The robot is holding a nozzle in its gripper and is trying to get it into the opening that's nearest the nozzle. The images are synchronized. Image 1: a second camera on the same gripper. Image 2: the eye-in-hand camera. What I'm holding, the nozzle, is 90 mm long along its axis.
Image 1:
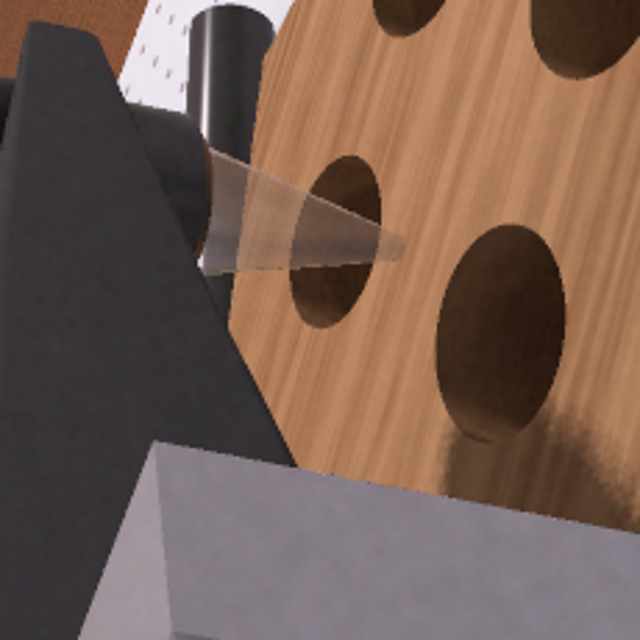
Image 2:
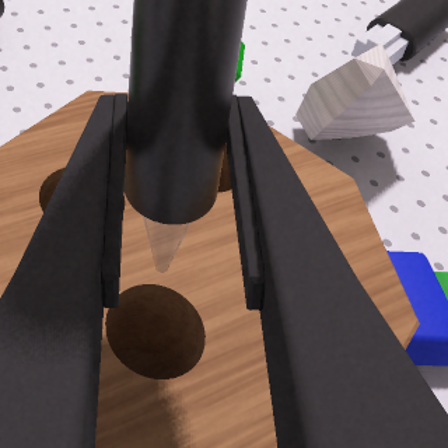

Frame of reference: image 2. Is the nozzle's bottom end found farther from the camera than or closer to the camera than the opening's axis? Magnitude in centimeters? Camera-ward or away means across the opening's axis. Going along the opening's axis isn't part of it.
Farther, 0.6 cm
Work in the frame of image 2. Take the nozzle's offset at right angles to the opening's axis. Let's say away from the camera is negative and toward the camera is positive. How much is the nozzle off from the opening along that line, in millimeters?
-6 mm
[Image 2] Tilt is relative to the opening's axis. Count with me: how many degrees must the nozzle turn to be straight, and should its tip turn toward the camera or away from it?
4 degrees, toward the camera.
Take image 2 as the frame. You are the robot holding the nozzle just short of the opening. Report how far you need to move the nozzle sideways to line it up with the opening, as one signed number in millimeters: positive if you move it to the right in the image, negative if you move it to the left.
+2 mm
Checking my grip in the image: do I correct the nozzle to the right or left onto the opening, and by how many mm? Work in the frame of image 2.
Right, 2 mm
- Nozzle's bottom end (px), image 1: (397, 247)
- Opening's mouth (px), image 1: (496, 330)
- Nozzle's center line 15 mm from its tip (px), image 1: (223, 215)
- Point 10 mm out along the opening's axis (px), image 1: (383, 293)
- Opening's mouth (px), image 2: (155, 329)
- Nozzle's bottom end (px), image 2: (161, 267)
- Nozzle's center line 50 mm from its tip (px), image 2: (187, 20)
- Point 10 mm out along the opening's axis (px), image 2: (166, 288)
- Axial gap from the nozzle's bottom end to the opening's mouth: 0.7 cm
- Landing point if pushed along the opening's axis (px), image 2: (154, 293)
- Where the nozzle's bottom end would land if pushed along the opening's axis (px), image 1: (468, 271)
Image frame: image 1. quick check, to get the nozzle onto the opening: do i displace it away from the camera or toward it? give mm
toward the camera, 5 mm
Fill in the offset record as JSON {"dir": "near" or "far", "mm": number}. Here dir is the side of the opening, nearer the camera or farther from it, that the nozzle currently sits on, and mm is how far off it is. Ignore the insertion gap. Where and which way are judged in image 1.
{"dir": "far", "mm": 5}
